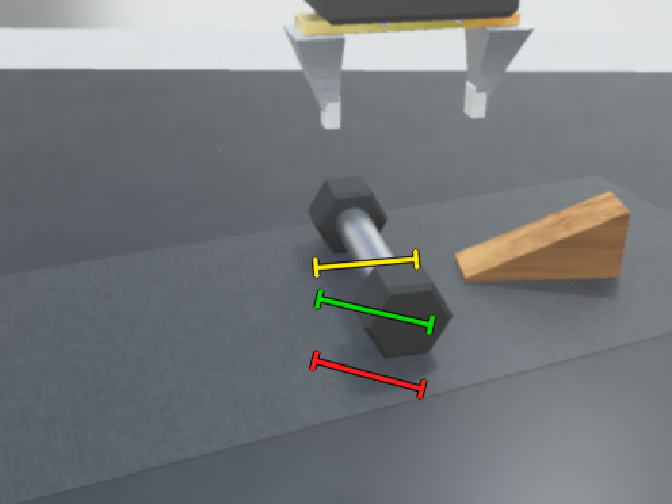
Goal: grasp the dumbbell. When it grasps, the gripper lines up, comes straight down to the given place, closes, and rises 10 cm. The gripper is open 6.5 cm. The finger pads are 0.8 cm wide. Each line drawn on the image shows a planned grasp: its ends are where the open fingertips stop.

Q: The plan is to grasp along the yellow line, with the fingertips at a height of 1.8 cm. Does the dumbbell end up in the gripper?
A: Yes.
